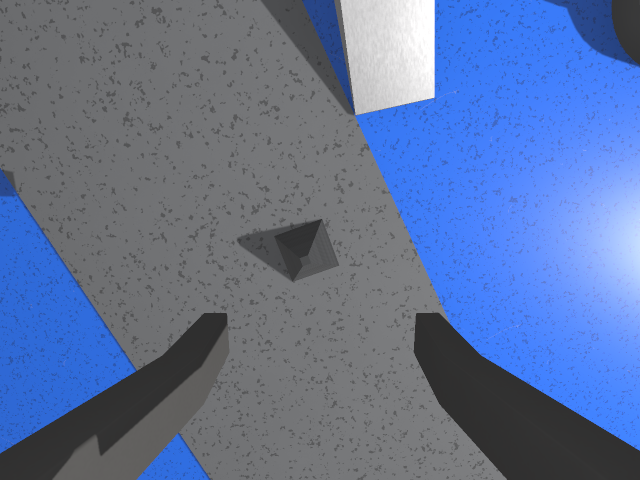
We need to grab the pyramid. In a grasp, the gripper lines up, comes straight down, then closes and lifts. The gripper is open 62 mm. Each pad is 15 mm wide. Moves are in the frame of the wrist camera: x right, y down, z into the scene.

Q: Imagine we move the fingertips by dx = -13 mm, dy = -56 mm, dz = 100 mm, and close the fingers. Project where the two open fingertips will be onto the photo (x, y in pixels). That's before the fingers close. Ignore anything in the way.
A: (249, 199) and (349, 199)

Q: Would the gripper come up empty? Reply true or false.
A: true

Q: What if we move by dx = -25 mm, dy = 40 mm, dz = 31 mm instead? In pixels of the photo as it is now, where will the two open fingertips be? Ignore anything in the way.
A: (188, 408) and (335, 408)
